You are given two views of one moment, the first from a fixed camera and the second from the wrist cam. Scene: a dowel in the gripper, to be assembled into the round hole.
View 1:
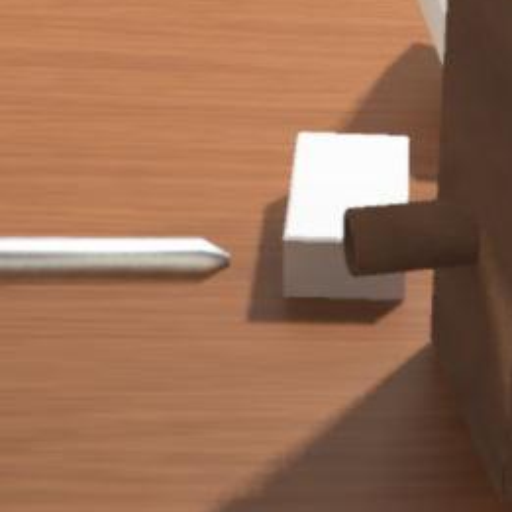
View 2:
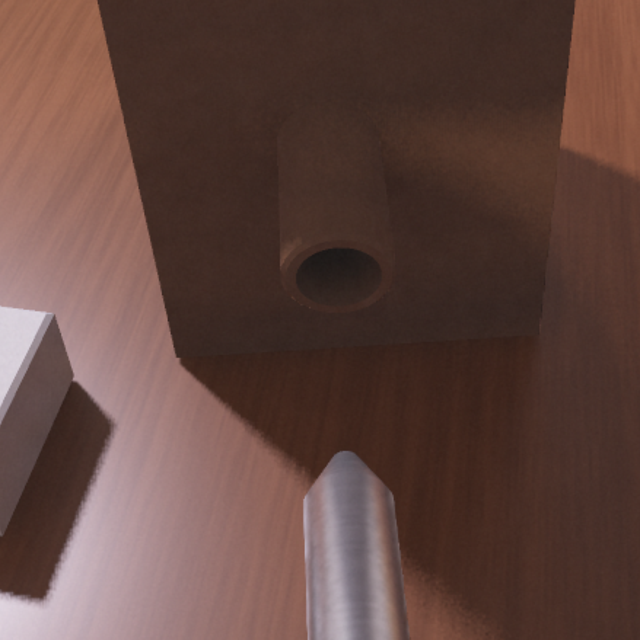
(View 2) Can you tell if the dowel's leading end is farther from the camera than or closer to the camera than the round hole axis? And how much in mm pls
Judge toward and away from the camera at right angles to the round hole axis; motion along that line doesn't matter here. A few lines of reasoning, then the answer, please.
View 2: leading end at x=345, y=459, round hole at x=338, y=277
View 1: leading end at x=228, y=260, round hole at x=348, y=242
Let g be the gap along the axis, d the offset away from view 2's camera, and s the offset to the right in view 2
s ≈ -0.6 mm
In view 2 it looks 13.4 mm out along the axis: 0.75 g + 0.67 d = 13.4
In view 1 it looks 0.9 mm across the axis (down is positive): 0.85 d + 0.53 s = 0.9
Solving: g = 16.6 mm, d = 1.4 mm
Answer: 1.4 mm farther

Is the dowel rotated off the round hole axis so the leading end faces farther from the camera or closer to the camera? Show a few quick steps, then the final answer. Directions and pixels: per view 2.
If it were straight, the dowel would be seen about 57° from end-on
It's seen about 51° from end-on
Its tail end leans 57 - 51 = 6° closer to the camera, so its leading end points farther from the camera
Answer: Farther

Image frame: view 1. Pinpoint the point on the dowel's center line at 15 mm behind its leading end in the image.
x=116, y=260

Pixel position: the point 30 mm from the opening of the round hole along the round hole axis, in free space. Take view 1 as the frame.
x=128, y=263

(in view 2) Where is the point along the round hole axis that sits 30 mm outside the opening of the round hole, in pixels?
x=366, y=631

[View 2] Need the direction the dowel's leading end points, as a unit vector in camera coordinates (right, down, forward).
[-0.01, -0.52, 0.85]

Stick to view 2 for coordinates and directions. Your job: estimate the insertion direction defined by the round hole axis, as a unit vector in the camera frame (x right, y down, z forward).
[-0.02, -0.61, 0.79]

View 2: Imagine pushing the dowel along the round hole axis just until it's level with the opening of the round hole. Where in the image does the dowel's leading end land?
x=333, y=289

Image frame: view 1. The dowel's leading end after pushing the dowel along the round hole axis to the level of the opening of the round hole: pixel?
x=347, y=249

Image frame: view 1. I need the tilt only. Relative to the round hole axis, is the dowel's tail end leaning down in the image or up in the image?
Up

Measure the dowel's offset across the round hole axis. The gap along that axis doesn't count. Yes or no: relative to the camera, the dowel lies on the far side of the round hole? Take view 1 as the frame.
Yes

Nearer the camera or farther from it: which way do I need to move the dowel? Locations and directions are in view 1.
Nearer the camera.
